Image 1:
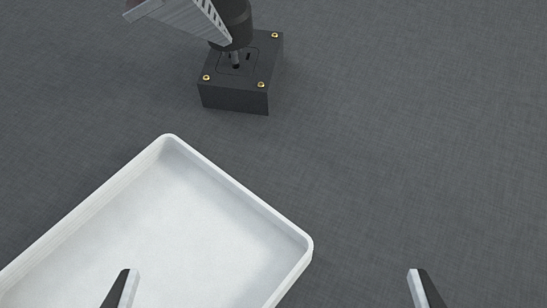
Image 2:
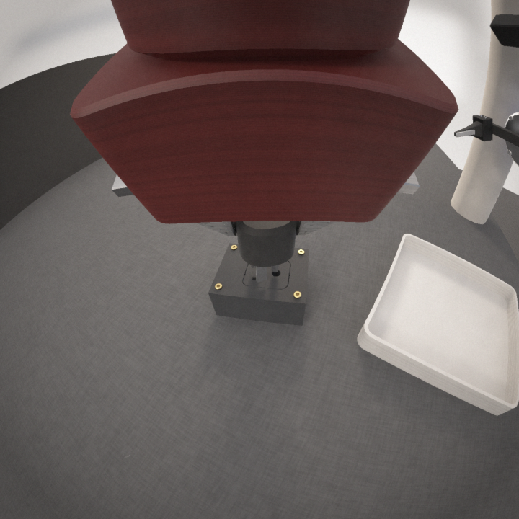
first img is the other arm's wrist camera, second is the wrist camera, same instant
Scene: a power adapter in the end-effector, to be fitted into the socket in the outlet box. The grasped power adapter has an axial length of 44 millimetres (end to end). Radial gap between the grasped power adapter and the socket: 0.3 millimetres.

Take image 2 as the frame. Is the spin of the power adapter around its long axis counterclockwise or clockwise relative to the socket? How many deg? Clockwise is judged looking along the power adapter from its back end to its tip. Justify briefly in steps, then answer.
Across its tip, its midline runs from (254, 274) to (278, 269)
Matched to the socket, that would run from (253, 270) to (278, 273)
So it's rolled about 27° counterclockwise
Final answer: Counterclockwise, 27°
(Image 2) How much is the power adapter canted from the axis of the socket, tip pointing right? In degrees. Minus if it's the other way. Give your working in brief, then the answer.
Tip at (266, 272)
30 mm back along its center line: (266, 235)
If it were straight, that would be at (263, 235)
The difference has a component of 2.2 px right
At about 1.78 px/mm, that's 2.2 / 1.78 = 1.2 mm
Its back end leans asin(1.2 / 30) = 2° that way, so its tip points left
Final answer: -2
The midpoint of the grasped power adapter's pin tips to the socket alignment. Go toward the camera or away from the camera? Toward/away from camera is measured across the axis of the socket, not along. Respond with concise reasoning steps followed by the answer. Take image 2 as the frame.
Image 2: tip at (266, 272), socket at (267, 272)
Image 1: tip at (233, 56), socket at (237, 60)
Let g be the gap along the axis, d the offset away from image 2's camera, and s the offset to the right in image 2
s ≈ -0.7 mm
In image 2 it looks 0.2 mm out along the axis: 0.69 g + 0.72 d = 0.2
In image 1 it looks -2.5 mm across the axis (right is positive): 0.99 d - 0.13 s = -2.5
Solving: g = 3.0 mm, d = -2.6 mm
Final answer: Away
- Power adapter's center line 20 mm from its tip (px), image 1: (229, 35)
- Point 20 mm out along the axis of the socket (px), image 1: (234, 38)
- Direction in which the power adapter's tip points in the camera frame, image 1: [0.04, 0.51, 0.86]
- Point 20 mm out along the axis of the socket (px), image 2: (265, 249)
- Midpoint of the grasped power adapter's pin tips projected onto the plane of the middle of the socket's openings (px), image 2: (266, 275)
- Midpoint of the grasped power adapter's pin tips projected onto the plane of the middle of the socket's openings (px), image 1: (234, 59)
